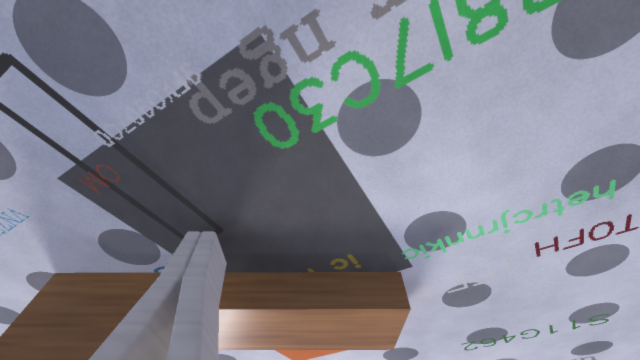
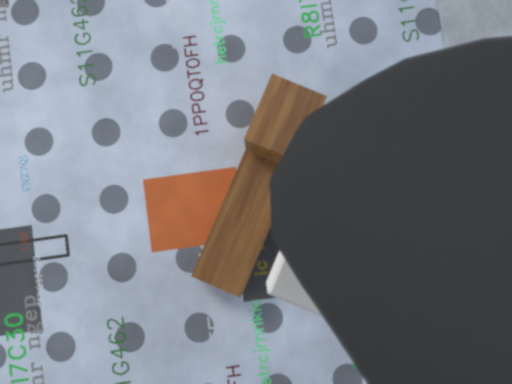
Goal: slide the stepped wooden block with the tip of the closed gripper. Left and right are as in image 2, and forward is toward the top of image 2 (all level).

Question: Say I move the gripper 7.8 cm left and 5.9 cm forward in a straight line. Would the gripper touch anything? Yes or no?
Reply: Yes
